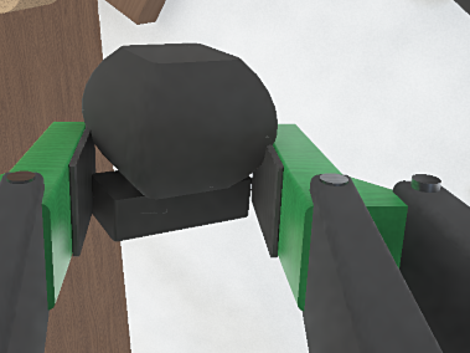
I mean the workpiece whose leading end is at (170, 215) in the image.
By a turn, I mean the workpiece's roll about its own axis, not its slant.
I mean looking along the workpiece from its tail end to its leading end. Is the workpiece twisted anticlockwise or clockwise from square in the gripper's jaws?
anticlockwise

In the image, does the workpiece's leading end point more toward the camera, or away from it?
away

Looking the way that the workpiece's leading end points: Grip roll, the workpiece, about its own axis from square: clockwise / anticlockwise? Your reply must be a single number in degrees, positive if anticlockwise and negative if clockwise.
26

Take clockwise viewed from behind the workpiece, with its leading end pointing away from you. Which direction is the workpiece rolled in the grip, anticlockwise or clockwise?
anticlockwise
